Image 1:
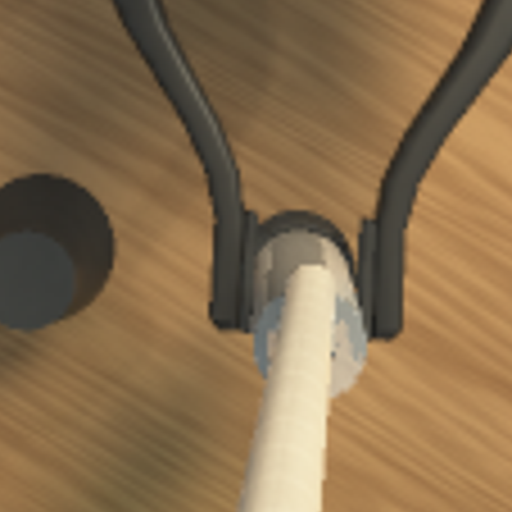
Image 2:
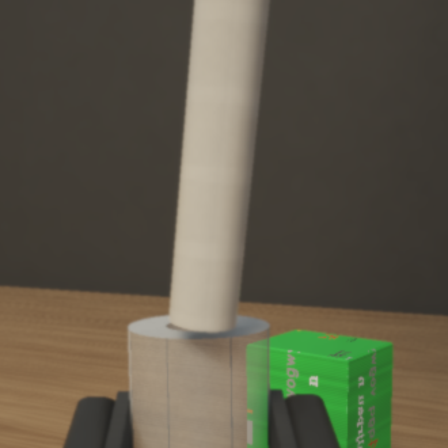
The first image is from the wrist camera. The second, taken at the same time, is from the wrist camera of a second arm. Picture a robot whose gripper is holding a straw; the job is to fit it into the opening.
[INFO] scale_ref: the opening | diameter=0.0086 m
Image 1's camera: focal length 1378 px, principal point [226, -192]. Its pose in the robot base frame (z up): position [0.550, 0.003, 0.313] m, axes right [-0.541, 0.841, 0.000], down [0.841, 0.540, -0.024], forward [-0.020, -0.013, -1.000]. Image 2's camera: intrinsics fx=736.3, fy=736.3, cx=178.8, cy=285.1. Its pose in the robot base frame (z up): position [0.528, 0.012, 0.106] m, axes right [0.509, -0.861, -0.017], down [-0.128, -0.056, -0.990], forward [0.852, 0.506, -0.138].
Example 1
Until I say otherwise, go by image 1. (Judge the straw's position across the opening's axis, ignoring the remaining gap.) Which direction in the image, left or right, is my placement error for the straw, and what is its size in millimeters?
Right, 1.7 mm
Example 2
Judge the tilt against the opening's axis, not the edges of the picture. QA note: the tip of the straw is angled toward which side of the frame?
Right
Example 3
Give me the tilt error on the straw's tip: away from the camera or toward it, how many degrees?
Away from the camera, 7°
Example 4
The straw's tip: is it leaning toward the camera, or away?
away
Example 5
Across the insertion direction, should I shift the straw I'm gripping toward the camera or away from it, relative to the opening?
I should shift it away from the camera.
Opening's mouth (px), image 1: [310, 345]
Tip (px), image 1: [311, 289]
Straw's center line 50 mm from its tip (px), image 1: [297, 383]
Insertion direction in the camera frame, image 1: [0.00, 0.01, 1.00]
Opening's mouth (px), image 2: [198, 325]
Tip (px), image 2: [202, 321]
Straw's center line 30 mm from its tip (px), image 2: [227, 56]
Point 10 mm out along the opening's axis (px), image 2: [197, 249]
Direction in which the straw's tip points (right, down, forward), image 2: [-0.08, 0.97, 0.22]
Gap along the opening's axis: 2.1 mm
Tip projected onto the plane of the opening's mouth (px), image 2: [203, 339]
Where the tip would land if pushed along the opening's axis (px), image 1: [310, 285]
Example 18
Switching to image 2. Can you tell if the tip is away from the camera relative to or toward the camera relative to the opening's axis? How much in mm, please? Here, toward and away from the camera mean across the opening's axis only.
Toward, 9.6 mm
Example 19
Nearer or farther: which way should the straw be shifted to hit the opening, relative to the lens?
Farther
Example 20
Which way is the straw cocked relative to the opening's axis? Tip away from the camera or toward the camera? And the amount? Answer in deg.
Away, 5°
